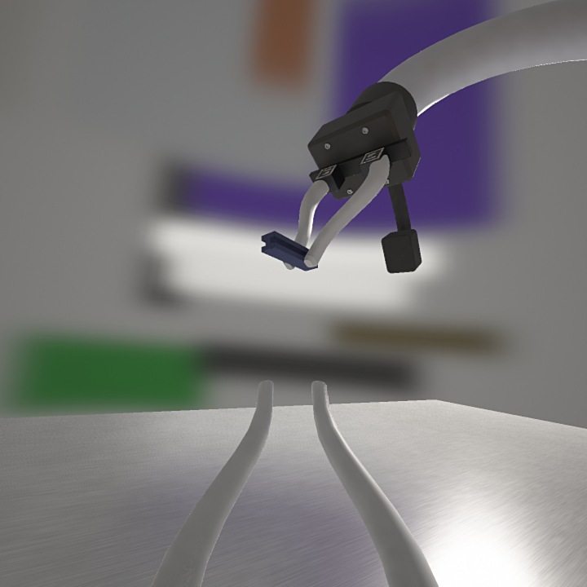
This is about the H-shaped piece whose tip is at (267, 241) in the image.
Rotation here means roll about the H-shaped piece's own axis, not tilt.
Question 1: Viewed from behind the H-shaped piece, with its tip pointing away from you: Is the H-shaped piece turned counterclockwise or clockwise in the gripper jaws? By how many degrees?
9° clockwise
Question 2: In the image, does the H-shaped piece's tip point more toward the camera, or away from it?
toward
